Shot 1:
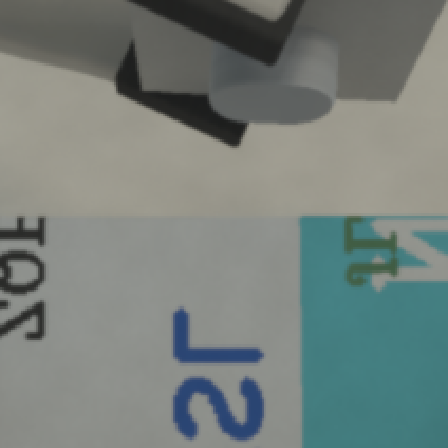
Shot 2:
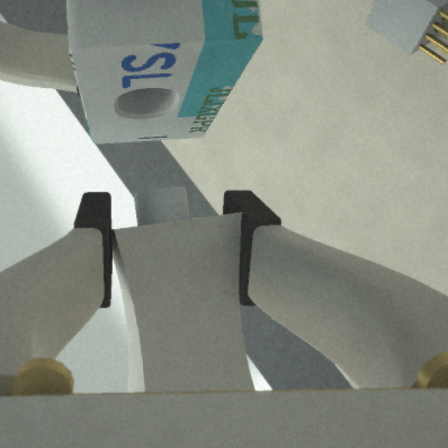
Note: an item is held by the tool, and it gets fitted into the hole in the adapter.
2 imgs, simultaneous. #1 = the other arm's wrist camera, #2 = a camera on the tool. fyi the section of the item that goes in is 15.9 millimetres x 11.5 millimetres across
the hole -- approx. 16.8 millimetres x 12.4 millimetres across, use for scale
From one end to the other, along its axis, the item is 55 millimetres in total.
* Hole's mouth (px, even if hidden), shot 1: [211, 243]
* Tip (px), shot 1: [271, 105]
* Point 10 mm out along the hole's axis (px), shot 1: [211, 162]
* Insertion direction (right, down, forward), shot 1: [0.00, 1.00, -0.06]
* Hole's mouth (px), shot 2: [146, 104]
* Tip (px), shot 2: [158, 191]
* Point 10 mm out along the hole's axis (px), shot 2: [149, 149]
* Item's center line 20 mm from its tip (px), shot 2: [170, 276]
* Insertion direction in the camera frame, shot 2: [-0.07, -0.99, 0.10]
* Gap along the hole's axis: 18.0 mm
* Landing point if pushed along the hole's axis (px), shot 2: [153, 116]
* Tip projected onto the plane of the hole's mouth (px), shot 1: [272, 246]

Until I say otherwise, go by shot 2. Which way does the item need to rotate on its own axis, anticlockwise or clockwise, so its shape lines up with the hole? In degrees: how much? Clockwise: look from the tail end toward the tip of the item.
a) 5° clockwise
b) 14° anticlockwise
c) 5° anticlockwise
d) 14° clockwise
c

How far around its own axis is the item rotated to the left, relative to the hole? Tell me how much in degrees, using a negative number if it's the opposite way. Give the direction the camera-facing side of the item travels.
-5

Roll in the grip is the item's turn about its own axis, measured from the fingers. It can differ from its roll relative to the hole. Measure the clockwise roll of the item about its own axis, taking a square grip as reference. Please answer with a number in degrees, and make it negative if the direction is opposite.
6

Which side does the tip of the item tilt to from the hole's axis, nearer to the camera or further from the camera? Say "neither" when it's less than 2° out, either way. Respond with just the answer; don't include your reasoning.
Nearer

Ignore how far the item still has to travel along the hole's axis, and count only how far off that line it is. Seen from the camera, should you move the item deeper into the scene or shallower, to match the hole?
Shallower

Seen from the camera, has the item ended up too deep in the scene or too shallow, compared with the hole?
Too deep
